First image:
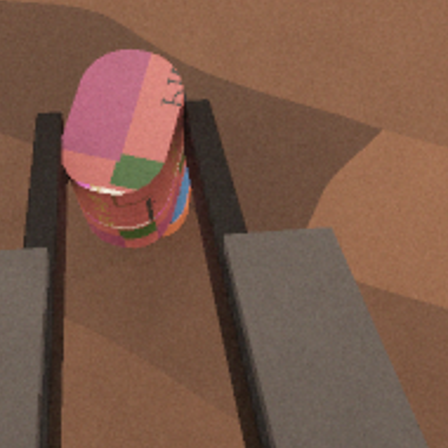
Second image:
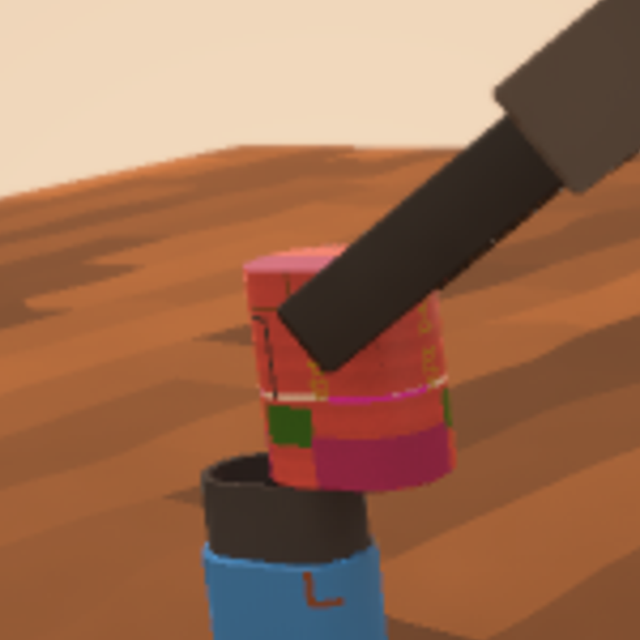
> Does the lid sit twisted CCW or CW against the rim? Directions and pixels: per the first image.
It sits twisted 3° CW.
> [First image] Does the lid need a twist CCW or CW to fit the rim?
It needs a 3° twist CCW.
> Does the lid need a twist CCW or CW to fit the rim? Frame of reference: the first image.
It needs a 3° twist CCW.
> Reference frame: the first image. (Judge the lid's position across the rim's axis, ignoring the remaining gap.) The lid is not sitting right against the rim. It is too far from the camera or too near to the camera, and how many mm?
Too near to the camera, by 14 mm.
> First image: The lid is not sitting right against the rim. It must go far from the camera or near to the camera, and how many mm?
Far from the camera, by 14 mm.
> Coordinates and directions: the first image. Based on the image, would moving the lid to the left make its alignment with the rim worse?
Yes
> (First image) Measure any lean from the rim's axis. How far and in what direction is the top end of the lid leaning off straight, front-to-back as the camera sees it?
2° away from the camera
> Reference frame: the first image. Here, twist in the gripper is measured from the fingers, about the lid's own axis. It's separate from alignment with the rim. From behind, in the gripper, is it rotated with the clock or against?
with
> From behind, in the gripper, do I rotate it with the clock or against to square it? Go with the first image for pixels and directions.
against
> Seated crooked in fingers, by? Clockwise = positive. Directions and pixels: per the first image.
+20°
